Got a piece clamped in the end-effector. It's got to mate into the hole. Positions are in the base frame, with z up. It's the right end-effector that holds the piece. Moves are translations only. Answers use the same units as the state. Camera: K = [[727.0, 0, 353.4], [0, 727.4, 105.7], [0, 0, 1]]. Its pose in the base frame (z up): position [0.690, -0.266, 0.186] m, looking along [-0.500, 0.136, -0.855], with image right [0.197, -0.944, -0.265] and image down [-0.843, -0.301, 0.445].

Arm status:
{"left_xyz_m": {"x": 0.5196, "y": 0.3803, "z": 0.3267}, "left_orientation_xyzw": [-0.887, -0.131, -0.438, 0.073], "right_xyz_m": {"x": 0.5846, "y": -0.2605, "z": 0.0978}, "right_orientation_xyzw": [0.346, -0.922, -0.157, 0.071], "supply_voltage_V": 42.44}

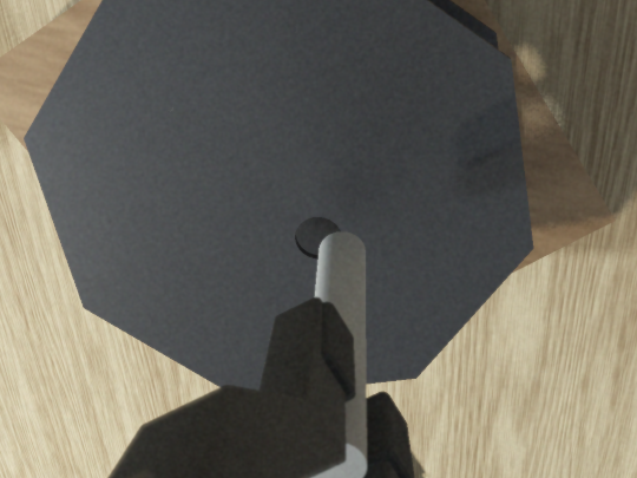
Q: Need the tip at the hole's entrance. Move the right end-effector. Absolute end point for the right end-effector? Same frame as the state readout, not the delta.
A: {"x": 0.5762, "y": -0.2527, "z": 0.0867}
